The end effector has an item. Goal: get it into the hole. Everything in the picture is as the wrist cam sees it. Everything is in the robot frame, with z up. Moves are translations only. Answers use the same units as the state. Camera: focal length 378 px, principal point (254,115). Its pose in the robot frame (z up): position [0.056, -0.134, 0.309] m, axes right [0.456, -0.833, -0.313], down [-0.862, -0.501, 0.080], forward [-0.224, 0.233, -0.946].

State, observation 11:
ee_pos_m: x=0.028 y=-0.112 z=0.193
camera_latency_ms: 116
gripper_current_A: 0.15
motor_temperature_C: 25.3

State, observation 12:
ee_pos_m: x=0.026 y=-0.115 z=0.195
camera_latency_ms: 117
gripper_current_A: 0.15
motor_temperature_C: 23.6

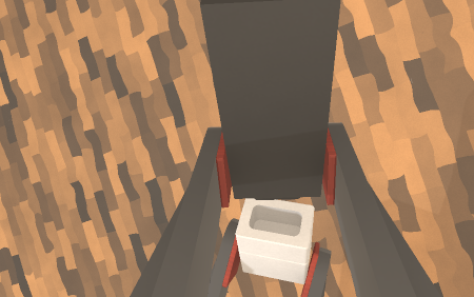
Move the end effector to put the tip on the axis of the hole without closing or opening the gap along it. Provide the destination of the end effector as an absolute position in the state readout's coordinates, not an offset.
x=0.023 y=-0.117 z=0.199
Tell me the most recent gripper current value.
0.15 A
